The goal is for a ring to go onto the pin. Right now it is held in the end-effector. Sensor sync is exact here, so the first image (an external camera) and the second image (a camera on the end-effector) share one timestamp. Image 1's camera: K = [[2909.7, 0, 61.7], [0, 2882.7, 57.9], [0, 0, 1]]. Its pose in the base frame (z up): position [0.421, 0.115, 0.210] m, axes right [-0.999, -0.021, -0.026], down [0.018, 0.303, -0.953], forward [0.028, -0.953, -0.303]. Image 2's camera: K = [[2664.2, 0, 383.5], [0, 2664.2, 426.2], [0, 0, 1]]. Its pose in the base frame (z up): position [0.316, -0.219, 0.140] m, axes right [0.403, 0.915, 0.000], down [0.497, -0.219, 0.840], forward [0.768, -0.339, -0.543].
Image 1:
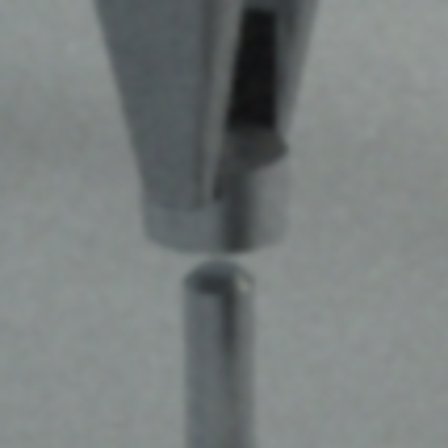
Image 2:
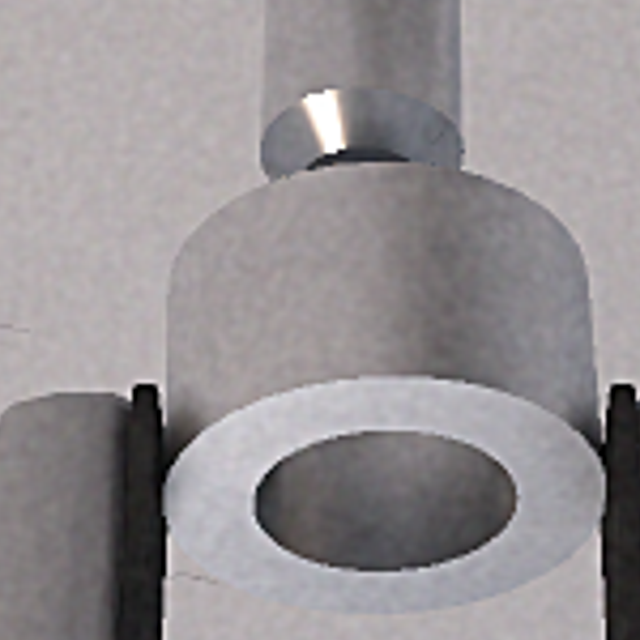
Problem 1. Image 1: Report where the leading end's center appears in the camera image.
(214, 228)

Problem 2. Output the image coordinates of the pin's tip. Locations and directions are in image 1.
(218, 267)

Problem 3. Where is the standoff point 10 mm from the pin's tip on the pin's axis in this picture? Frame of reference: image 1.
(218, 200)

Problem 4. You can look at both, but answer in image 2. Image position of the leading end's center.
(377, 291)

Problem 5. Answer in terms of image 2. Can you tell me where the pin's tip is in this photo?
(361, 186)

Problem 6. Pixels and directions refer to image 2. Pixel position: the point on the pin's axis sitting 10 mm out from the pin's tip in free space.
(360, 353)

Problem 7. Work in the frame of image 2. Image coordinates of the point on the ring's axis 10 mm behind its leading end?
(383, 465)

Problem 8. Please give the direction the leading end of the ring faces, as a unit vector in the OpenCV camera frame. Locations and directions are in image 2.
[-0.03, -0.83, 0.56]

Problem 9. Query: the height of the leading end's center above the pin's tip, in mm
6 mm

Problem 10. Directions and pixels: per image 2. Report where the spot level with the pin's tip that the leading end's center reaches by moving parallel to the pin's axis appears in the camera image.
(378, 189)

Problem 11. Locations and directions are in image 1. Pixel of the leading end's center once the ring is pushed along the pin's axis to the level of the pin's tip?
(215, 269)

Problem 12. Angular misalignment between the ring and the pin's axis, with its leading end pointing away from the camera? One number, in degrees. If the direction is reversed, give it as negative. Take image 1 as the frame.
2

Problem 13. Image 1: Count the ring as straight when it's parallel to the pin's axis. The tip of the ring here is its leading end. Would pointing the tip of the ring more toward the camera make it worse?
No

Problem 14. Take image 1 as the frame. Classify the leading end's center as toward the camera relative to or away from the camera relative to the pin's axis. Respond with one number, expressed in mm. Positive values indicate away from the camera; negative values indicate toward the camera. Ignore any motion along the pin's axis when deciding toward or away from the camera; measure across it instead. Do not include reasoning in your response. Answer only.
-1

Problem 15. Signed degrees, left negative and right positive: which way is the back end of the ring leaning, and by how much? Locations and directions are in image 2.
+2°
